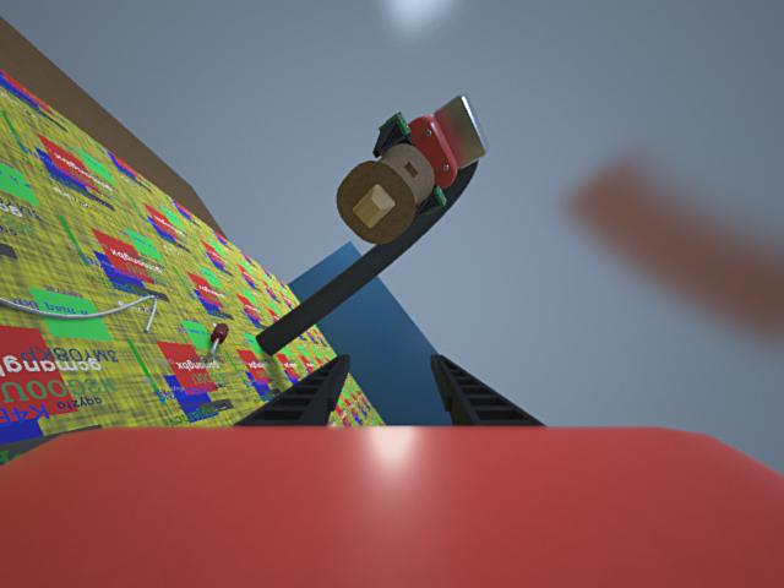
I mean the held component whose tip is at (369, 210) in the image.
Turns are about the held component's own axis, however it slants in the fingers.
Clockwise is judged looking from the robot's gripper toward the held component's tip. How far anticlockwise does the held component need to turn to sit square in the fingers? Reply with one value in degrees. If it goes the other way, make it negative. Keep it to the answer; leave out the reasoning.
12.6
